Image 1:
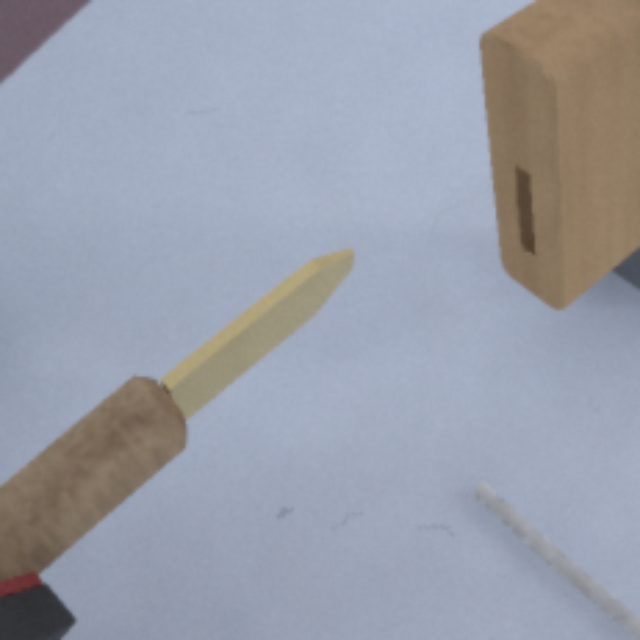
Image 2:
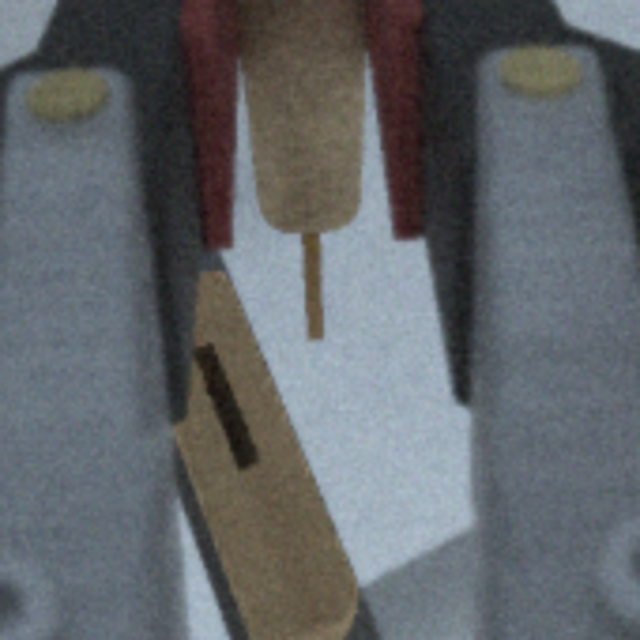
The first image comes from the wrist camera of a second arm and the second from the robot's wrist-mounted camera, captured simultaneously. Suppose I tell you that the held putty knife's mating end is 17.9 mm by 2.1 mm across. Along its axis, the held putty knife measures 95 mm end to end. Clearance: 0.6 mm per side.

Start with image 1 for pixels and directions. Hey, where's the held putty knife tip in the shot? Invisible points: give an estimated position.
(351,258)

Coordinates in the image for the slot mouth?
(524,212)

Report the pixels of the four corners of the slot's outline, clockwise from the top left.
(513,164), (528,175), (534,257), (520,247)

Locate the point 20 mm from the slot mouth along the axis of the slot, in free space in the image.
(429,285)

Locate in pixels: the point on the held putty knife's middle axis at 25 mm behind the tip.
(229,355)

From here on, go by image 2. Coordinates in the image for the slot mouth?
(225,403)

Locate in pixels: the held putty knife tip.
(313,295)

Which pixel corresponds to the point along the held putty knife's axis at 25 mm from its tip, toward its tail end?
(310,221)

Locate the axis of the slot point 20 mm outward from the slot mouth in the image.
(219,361)

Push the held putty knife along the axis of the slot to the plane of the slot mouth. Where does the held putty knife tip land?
(310,351)

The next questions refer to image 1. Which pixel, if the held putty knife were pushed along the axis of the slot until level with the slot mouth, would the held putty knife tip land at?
(463,177)

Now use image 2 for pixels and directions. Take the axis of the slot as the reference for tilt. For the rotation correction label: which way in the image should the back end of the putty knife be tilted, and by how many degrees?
Right, 2°

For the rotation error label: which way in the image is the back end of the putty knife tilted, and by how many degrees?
Left, 2°

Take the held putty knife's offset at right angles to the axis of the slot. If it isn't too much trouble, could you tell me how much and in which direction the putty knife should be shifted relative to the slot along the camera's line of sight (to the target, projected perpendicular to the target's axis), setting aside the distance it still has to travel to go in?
7 mm toward the camera

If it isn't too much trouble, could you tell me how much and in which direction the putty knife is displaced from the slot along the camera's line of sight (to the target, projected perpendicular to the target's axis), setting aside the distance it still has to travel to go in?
7 mm away from the camera

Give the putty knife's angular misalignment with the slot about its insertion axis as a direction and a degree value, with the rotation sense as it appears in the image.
clockwise 21 deg

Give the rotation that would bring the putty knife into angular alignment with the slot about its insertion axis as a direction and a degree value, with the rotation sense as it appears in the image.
anticlockwise 21 deg
